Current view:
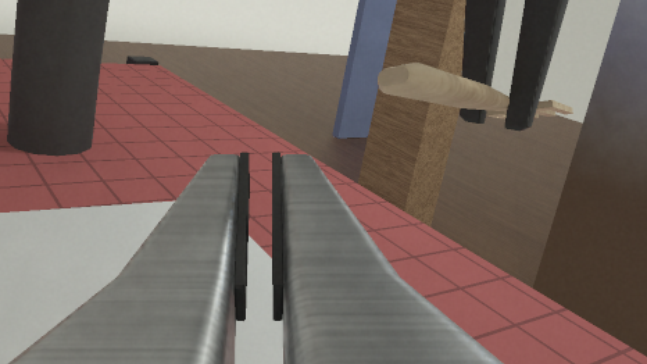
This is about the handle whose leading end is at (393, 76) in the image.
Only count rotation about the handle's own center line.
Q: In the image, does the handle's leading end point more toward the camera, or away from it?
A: toward
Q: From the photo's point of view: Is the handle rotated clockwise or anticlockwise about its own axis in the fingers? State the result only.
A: anticlockwise
